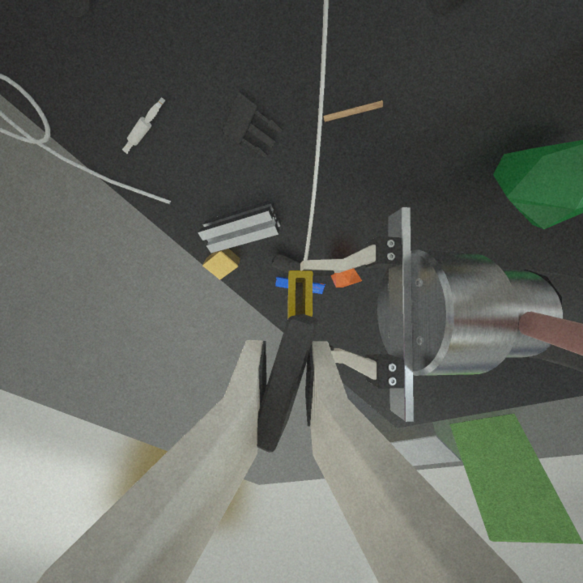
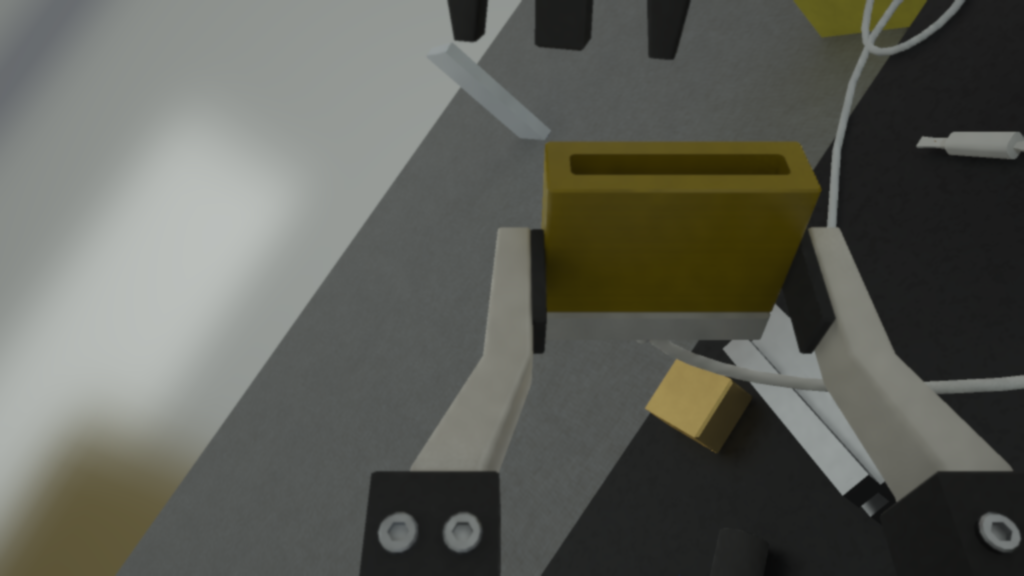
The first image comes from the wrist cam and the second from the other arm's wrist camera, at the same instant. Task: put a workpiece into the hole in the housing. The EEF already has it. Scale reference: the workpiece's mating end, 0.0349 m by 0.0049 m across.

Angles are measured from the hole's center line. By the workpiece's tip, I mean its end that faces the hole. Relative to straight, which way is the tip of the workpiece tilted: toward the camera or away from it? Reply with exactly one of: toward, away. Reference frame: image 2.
toward

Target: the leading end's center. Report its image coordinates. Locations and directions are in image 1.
(303, 353)

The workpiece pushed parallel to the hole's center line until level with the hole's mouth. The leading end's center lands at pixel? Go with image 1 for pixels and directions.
(301, 346)

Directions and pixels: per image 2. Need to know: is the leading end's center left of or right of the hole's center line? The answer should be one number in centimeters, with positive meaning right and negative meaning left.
-1.96

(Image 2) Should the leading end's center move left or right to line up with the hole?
Right

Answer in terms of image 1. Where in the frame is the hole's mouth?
(300, 309)

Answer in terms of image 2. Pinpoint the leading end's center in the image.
(563, 44)

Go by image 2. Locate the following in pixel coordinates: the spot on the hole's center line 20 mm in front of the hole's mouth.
(702, 51)

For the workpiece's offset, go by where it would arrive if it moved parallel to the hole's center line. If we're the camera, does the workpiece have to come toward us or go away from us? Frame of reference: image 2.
away from us

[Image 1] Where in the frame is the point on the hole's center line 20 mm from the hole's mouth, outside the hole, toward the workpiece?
(302, 310)

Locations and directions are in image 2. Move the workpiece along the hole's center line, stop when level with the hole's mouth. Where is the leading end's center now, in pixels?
(556, 167)

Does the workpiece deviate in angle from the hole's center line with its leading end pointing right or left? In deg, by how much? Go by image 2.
2.3° right

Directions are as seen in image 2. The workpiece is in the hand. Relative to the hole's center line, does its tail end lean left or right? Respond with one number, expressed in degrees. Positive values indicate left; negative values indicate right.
2.3

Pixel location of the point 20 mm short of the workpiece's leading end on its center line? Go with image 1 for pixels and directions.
(297, 362)

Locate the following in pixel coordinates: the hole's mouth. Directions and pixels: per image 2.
(678, 164)

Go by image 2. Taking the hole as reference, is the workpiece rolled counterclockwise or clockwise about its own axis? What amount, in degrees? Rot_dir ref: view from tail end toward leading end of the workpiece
17.0° clockwise

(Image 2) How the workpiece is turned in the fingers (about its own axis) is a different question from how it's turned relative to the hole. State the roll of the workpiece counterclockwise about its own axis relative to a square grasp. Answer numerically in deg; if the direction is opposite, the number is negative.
-17.0

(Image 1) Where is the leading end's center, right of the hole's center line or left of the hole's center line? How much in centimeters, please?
0.06 cm right

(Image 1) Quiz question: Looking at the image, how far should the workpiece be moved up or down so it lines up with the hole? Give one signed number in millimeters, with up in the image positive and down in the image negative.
+20.1 mm

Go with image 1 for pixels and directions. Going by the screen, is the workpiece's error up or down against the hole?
The error is down on the screen.
